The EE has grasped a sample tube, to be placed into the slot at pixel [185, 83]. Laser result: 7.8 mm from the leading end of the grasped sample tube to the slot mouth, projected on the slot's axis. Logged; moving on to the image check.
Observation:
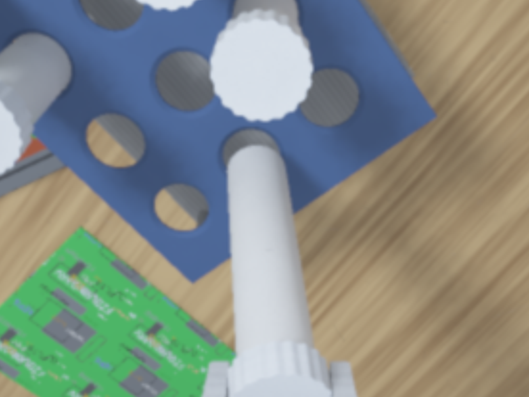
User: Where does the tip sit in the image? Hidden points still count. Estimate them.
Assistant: (256, 169)

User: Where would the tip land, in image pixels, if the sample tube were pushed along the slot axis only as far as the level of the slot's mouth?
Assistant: (256, 159)

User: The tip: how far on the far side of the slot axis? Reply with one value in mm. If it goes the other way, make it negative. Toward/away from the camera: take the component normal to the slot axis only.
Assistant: 21.5

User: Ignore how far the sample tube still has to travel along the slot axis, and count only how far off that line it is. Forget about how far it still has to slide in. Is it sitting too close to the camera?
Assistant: No

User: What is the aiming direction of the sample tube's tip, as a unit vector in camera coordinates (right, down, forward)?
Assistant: [-0.09, -0.68, 0.73]

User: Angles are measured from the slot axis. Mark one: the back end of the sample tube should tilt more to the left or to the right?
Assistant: left

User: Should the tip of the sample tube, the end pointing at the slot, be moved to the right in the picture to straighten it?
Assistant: Yes

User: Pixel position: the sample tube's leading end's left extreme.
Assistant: (230, 165)

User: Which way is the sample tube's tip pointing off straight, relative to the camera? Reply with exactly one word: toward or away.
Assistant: toward

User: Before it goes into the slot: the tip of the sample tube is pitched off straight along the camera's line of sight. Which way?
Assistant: Toward the lens

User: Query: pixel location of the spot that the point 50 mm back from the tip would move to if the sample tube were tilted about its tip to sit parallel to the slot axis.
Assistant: (251, 245)

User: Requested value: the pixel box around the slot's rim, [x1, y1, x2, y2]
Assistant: [154, 52, 216, 113]

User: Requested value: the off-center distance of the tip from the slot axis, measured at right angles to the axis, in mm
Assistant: 36.0 mm
